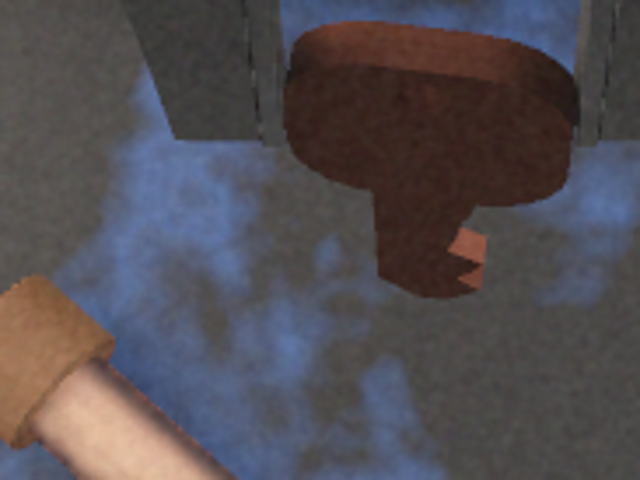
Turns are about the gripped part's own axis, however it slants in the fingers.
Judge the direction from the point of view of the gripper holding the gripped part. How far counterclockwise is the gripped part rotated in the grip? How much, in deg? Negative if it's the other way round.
-8
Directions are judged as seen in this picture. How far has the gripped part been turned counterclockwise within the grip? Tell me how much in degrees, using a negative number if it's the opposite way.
-8
